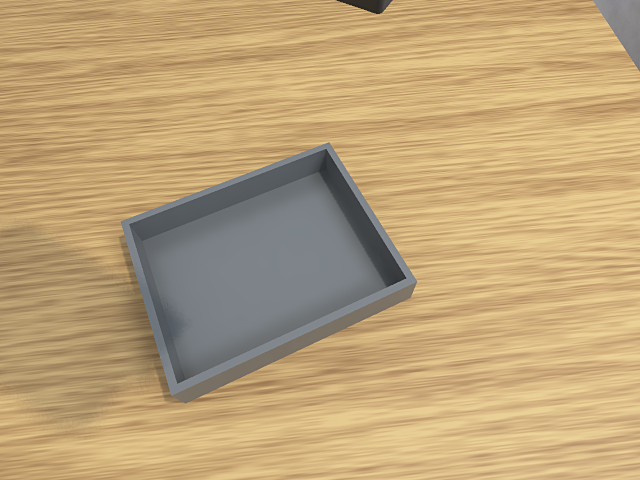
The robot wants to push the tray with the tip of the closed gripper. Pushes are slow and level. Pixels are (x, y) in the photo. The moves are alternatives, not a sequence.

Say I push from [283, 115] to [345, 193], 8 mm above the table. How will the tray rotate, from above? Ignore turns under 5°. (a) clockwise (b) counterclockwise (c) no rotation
a

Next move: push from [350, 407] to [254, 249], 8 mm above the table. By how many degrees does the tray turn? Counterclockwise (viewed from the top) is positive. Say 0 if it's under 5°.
0

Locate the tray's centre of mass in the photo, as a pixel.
[265, 262]
